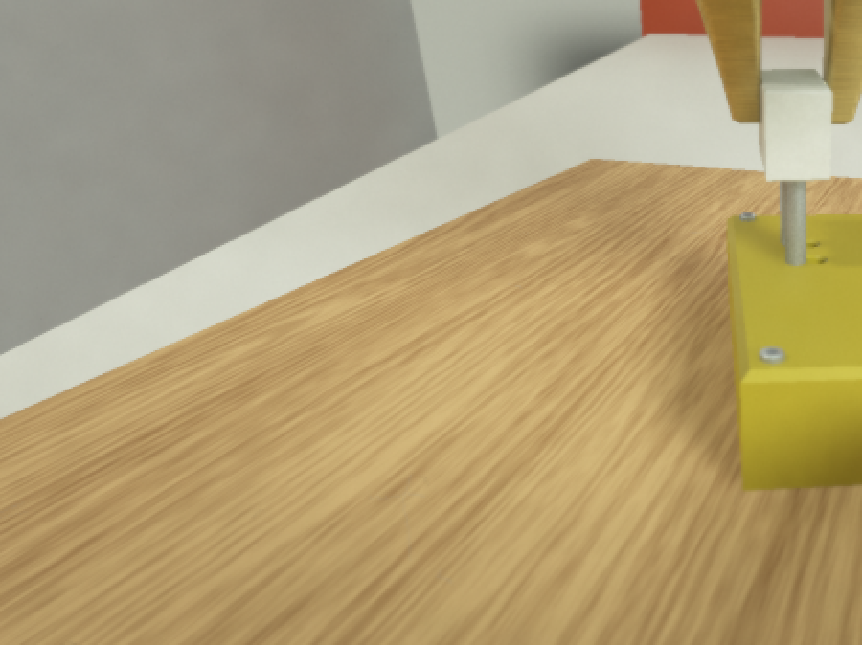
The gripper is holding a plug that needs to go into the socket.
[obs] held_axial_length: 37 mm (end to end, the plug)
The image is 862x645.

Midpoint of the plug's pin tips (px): (793,251)
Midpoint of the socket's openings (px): (808,251)
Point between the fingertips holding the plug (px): (792,121)
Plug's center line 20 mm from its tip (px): (792,164)
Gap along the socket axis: 0.6 mm
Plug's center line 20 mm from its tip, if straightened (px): (794,162)
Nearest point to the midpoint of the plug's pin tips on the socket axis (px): (808,248)
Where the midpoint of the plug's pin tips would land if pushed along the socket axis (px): (793,254)
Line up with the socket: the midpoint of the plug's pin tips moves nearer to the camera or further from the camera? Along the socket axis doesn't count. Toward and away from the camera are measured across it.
Further
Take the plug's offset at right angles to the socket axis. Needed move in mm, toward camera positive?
-2.8 mm
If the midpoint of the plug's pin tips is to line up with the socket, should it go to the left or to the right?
Right
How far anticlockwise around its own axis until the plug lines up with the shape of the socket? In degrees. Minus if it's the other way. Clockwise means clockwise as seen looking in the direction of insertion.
0.0
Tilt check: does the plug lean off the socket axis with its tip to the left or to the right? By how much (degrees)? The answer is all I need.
1.0 degrees right
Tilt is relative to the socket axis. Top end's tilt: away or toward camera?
toward
